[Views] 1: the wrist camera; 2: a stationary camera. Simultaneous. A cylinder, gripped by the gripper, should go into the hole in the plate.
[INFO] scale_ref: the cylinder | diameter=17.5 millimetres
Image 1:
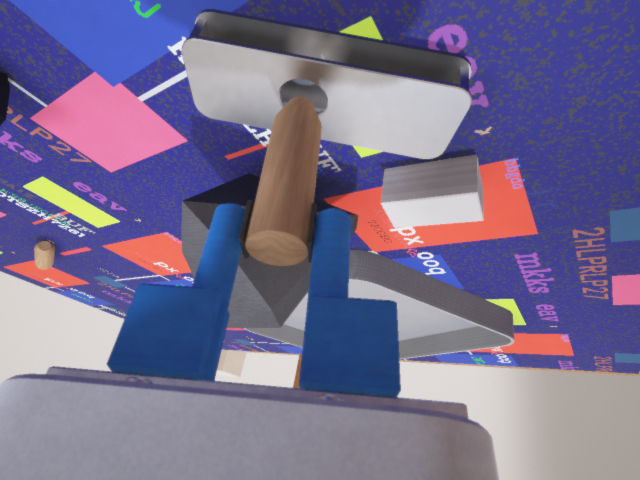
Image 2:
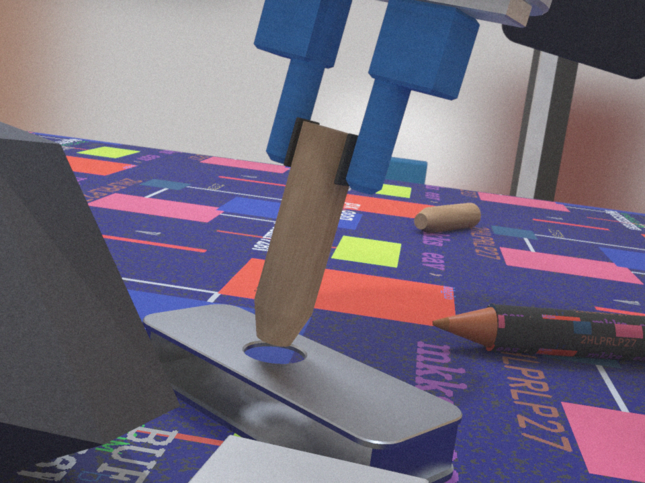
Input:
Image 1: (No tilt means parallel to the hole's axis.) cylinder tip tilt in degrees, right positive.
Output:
-3
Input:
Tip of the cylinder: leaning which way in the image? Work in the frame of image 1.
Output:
Left
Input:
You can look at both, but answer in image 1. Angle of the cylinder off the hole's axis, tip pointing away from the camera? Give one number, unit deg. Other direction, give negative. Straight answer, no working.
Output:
9
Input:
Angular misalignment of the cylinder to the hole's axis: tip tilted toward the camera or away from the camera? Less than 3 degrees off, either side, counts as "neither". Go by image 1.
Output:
Away
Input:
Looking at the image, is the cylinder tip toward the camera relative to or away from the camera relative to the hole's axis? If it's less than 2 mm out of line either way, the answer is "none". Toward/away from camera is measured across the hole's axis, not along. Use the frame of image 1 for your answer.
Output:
none
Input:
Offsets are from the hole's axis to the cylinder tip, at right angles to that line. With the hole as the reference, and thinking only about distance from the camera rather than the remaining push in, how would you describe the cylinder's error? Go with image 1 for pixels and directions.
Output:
Further from the camera than the target
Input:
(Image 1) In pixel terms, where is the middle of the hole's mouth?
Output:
(302, 100)
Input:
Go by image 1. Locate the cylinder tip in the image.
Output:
(300, 109)
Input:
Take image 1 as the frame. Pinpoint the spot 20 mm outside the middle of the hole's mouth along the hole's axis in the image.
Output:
(292, 139)
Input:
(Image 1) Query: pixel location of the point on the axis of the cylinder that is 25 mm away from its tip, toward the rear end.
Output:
(292, 154)
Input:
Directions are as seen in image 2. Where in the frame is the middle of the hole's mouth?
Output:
(274, 351)
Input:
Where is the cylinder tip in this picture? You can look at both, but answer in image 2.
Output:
(273, 339)
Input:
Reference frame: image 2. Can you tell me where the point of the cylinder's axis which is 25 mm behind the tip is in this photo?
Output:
(296, 259)
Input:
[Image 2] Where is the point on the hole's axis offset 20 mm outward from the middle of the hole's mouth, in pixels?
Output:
(282, 286)
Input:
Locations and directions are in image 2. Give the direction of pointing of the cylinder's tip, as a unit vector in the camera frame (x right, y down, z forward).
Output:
[-0.27, 0.95, 0.16]
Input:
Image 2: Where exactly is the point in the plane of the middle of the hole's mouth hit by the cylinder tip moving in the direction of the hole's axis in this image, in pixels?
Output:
(272, 351)
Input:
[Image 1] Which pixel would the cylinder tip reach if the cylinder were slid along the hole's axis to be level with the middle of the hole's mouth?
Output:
(302, 101)
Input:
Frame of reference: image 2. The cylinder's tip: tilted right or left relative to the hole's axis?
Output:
Left
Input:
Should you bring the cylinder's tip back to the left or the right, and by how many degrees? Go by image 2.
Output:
The right, 9°
